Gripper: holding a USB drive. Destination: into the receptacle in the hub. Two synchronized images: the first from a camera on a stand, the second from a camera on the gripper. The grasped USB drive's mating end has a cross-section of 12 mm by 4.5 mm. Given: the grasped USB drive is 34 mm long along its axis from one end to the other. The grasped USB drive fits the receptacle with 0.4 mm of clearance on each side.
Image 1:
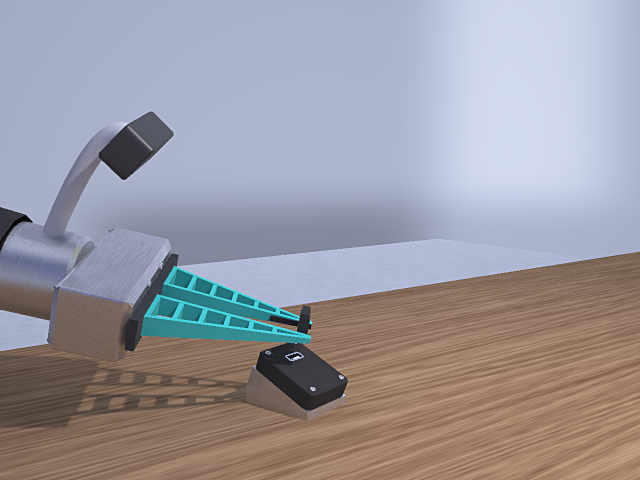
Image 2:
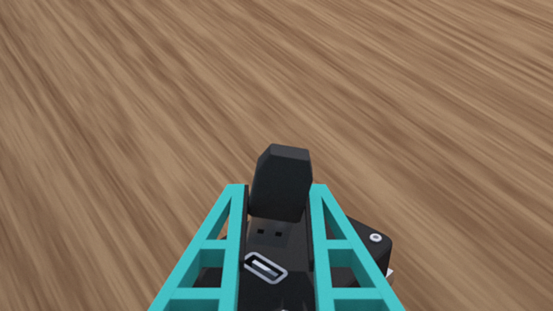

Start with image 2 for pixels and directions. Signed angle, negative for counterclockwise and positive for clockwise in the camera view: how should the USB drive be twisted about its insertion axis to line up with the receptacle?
41°

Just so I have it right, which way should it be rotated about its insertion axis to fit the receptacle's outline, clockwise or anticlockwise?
Clockwise

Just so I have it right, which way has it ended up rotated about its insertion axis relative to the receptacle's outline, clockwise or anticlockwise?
Anticlockwise

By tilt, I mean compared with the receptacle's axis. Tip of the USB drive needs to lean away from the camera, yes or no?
No

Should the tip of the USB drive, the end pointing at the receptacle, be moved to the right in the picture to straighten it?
Yes

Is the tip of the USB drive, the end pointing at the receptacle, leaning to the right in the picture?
No

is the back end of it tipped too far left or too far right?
right
